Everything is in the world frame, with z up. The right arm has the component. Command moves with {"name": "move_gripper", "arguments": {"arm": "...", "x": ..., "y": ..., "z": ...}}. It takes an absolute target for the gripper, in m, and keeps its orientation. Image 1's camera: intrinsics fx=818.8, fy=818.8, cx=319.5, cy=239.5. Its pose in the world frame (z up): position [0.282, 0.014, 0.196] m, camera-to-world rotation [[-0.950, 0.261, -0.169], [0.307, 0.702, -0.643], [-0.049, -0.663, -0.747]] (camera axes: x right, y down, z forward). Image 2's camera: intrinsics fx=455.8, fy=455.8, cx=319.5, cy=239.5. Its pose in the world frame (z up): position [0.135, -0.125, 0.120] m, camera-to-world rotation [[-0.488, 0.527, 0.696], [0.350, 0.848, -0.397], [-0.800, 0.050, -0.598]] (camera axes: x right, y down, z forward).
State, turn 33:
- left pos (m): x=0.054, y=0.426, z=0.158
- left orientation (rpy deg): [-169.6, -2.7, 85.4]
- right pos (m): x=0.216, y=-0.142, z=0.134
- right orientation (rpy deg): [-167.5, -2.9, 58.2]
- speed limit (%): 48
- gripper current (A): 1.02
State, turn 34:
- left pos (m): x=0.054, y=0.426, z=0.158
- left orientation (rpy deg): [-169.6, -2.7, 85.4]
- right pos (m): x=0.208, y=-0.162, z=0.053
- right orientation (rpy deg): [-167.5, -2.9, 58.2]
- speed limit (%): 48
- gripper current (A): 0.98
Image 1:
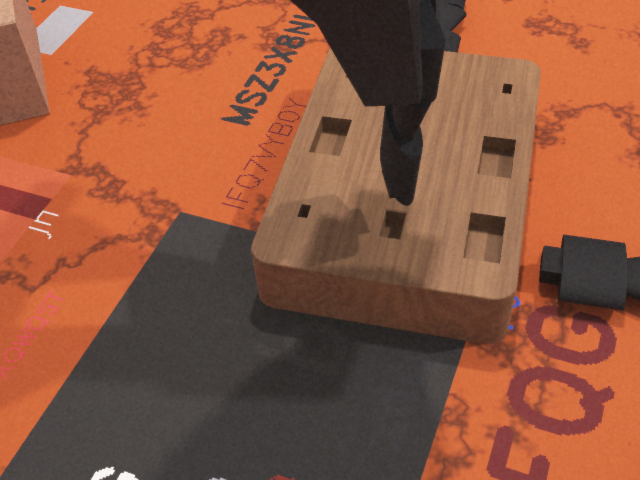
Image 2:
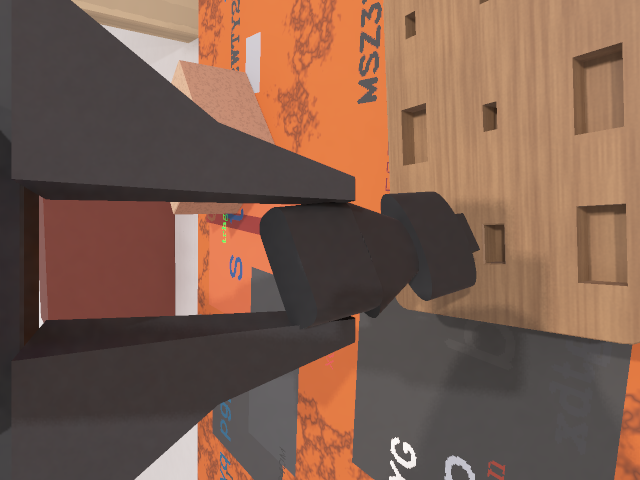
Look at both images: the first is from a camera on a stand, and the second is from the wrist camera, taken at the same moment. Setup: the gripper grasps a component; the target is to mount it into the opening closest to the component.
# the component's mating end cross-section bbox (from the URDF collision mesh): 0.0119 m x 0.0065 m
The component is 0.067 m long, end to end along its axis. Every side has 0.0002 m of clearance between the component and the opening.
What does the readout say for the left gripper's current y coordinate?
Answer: 0.426
